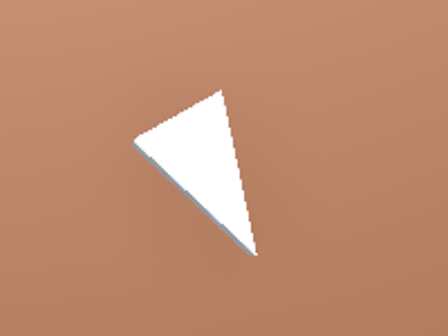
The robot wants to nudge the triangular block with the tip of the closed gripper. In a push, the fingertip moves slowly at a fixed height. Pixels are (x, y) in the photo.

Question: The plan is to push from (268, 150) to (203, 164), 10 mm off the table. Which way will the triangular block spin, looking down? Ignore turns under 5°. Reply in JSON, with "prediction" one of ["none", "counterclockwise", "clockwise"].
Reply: {"prediction": "none"}
